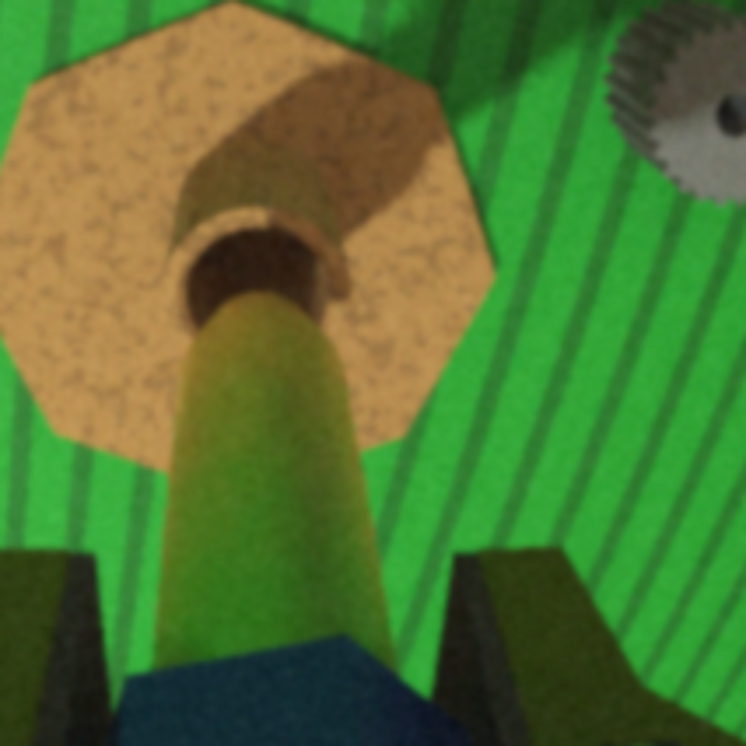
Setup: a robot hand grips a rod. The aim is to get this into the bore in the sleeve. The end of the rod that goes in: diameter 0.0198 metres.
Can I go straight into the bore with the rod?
Yes. It's lined up and straight, so push it straight in.
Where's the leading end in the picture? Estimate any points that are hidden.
(259, 339)
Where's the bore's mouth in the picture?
(257, 297)
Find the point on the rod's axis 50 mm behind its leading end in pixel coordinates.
(270, 591)
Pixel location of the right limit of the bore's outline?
(330, 295)
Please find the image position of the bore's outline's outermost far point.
(260, 362)
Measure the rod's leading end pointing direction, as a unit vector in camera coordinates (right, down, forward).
[0.00, -0.54, 0.84]
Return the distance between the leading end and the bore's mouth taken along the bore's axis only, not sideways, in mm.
13.4 mm
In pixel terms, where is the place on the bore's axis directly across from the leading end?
(259, 339)
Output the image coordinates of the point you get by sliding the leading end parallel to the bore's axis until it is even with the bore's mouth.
(258, 297)
